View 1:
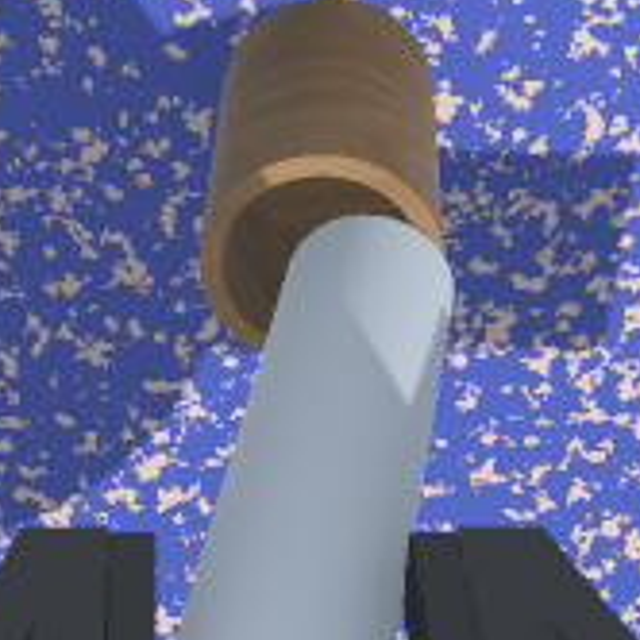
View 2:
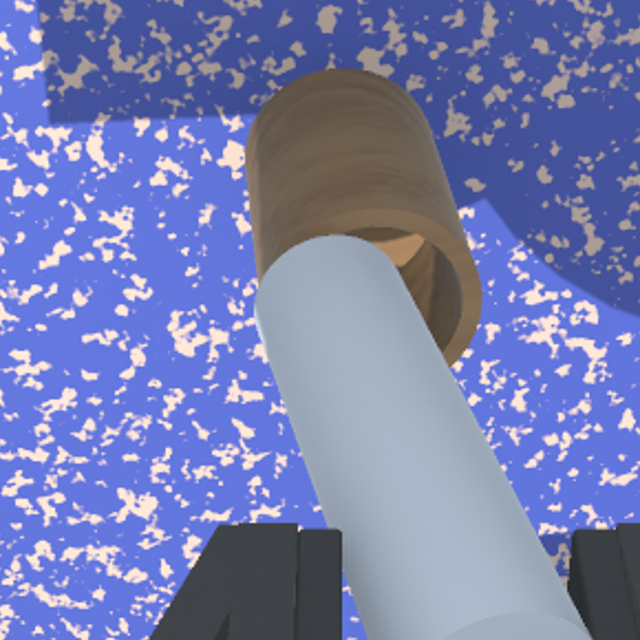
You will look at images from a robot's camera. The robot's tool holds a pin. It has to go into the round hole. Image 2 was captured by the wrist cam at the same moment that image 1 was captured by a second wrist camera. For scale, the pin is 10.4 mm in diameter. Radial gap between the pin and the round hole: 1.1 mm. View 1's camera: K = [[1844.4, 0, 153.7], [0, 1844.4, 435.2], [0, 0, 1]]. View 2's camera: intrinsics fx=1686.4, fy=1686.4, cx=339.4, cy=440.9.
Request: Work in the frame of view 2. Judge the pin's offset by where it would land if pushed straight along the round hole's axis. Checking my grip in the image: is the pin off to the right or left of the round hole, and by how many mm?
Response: Left, 2.9 mm
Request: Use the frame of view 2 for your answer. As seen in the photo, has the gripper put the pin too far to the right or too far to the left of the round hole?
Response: It has put it too far to the left.
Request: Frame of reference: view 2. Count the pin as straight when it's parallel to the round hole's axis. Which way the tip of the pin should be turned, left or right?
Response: It should be turned to the right.
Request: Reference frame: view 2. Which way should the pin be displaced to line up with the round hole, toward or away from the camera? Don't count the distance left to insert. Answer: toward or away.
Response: away
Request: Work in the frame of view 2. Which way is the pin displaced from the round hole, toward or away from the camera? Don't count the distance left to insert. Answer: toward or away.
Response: toward
